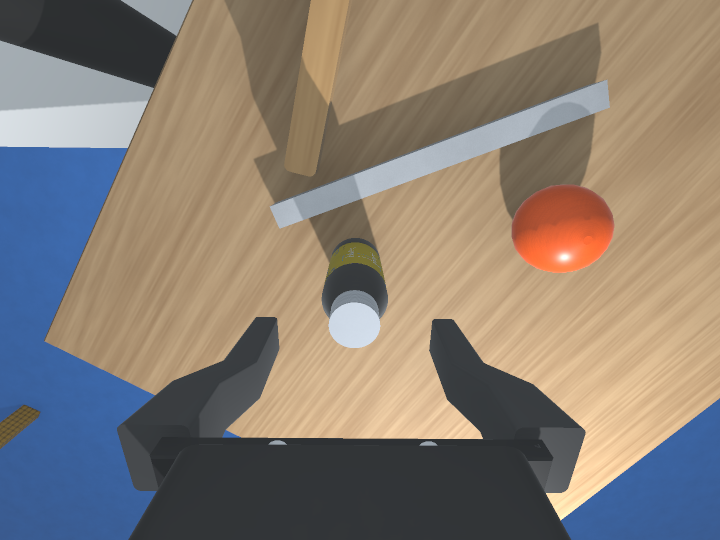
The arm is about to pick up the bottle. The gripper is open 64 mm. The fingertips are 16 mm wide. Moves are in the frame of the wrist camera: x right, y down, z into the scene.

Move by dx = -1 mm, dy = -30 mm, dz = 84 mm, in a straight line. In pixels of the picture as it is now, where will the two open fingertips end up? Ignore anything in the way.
(308, 265) and (403, 266)

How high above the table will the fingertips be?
58 mm

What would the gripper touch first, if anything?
Nothing

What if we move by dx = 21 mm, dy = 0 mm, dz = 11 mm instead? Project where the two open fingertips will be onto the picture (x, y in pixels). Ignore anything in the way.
(331, 329) and (472, 331)

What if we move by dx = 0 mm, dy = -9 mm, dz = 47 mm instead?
(298, 302) and (412, 304)
